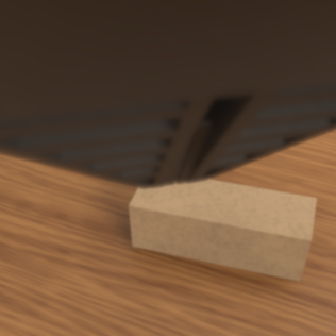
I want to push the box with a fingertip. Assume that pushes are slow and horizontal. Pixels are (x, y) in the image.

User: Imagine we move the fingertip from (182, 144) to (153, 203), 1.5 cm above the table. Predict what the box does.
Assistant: It slides, and turns counterclockwise by about 35° (seen from above).
